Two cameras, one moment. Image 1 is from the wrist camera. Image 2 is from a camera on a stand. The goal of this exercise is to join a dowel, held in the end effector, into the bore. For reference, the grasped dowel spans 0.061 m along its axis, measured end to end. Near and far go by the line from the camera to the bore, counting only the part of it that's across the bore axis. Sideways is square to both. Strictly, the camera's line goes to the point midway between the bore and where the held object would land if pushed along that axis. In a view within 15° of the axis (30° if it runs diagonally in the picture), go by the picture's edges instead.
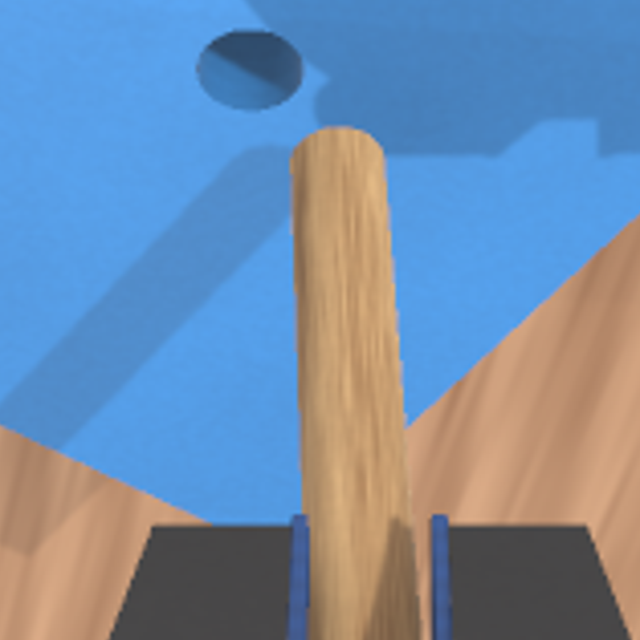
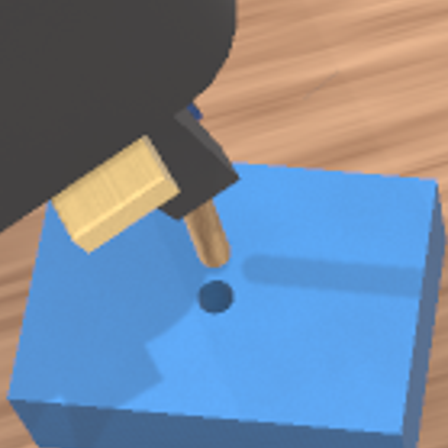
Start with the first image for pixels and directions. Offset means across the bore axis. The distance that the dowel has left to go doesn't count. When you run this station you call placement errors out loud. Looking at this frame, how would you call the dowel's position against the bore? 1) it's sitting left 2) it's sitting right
2
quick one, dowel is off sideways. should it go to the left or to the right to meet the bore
to the left
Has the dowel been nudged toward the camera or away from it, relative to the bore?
Away from it
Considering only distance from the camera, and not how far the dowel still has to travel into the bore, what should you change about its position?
Move it closer to the camera
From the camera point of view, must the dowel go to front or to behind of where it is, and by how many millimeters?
To front, 3 mm
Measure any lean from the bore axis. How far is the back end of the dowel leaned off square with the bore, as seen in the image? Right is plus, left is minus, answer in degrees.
2°
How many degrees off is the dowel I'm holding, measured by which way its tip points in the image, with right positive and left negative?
-2°
